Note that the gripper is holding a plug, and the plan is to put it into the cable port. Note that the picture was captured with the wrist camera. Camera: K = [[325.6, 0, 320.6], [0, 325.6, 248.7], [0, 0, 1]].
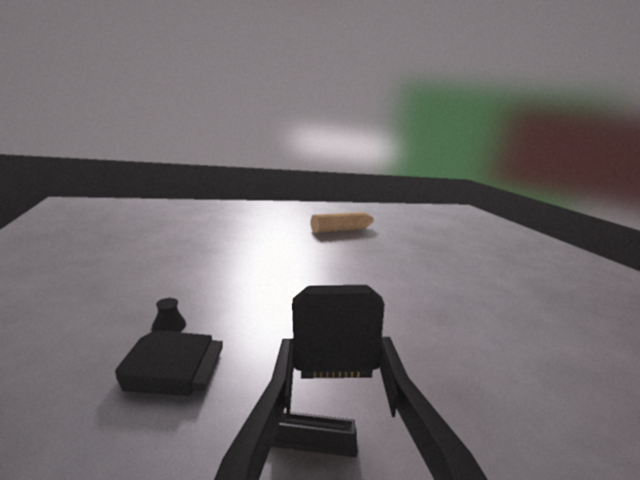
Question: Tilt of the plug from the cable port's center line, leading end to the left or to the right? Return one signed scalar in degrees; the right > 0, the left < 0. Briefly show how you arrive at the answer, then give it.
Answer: Leading end at (336, 374)
30 mm back along its center line: (337, 322)
If it were straight, that would be at (344, 322)
The difference has a component of 7.7 px to the left
At about 2.25 px/mm, that's 7.7 / 2.25 = 3.4 mm
Its top leans asin(3.4 / 30) = 7° that way, so its leading end points to the right
So: 7
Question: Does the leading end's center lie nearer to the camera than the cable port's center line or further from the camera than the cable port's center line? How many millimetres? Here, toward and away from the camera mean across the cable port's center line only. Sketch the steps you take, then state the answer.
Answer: Leading end at (336, 374), cable port at (315, 421)
Gap along the axis ≈ 15.6 mm
Pushed straight in, it lands at (332, 398)
Its miss has a component of 26.1 px further from the camera
Scale that way ≈ 1.74 px/mm
Offset = 26.1 / 1.74 = 15.0 mm
So: further, 15.0 mm
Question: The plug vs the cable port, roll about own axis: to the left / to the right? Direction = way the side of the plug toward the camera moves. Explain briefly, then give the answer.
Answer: Across its leading end, its midline runs from (300, 375) to (371, 374)
Matched to the cable port, that would run from (301, 373) to (371, 375)
So it's rolled about 4° to the right
So: right
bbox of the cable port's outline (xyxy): [276, 412, 352, 432]
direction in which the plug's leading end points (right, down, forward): [0.00, 0.92, 0.39]
